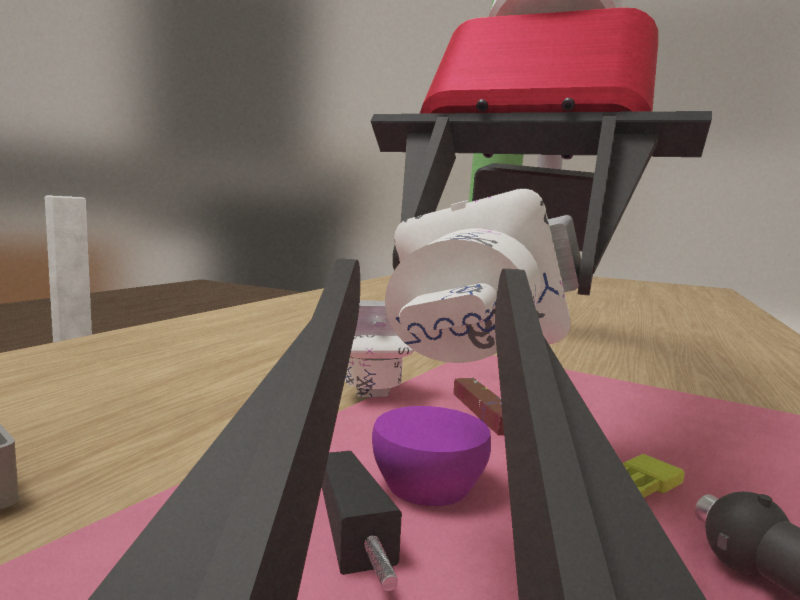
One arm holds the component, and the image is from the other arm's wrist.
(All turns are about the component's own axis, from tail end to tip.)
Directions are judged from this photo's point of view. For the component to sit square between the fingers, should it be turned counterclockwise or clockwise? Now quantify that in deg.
17° clockwise
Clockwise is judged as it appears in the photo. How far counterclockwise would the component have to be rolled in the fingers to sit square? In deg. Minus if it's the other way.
-17
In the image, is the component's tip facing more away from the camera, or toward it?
Toward
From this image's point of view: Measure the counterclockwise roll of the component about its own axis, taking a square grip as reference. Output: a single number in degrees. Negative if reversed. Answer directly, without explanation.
+17
